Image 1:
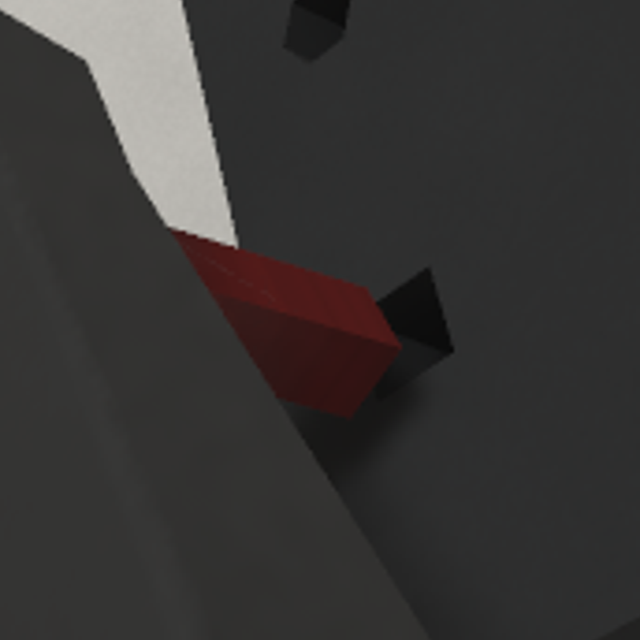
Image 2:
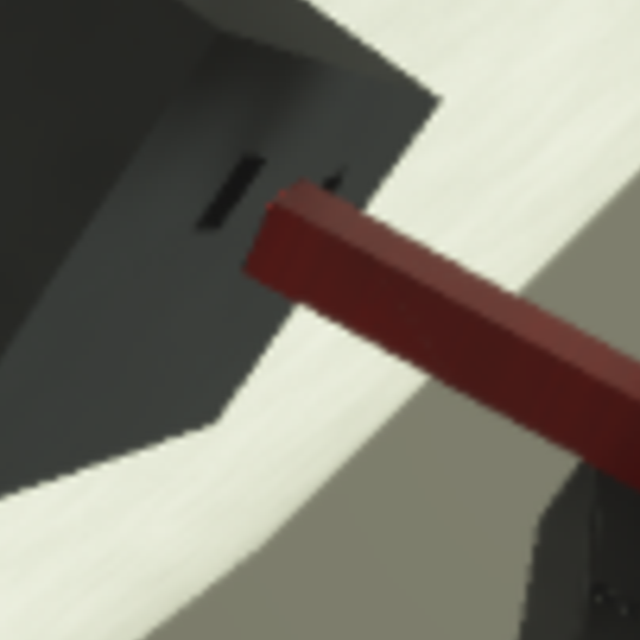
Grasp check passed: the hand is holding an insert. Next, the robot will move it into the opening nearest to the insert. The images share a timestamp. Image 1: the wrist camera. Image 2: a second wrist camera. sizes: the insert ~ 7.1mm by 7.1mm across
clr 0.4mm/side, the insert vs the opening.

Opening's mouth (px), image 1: [403, 334]
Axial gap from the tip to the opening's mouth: 5.2 mm
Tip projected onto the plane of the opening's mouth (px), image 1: [407, 371]
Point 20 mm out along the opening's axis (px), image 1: [213, 257]
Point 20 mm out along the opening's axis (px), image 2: [414, 332]
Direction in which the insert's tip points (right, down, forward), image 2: [-0.88, -0.48, 0.00]
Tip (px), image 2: [270, 224]
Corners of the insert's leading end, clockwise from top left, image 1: [369, 288], [404, 348], [352, 419], [319, 357]
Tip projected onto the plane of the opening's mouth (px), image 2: [223, 188]
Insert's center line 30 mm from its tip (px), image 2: [584, 395]
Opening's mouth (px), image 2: [230, 194]
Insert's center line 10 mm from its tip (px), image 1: [252, 321]
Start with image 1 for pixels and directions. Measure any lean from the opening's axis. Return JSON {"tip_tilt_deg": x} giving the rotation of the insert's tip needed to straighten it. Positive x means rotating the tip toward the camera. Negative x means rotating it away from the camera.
{"tip_tilt_deg": -7}
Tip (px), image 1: [360, 353]
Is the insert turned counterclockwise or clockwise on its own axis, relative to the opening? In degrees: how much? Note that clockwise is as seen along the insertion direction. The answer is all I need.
Counterclockwise, 17°
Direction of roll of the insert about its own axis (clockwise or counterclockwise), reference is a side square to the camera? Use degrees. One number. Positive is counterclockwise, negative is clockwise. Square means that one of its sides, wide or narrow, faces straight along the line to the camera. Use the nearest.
-31
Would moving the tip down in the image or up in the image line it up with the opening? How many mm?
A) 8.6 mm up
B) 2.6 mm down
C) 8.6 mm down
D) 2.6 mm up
D
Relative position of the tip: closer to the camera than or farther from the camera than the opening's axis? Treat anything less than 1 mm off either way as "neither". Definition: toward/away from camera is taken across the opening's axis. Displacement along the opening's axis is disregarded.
Closer
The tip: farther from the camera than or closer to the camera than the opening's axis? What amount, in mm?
Closer, 1.9 mm
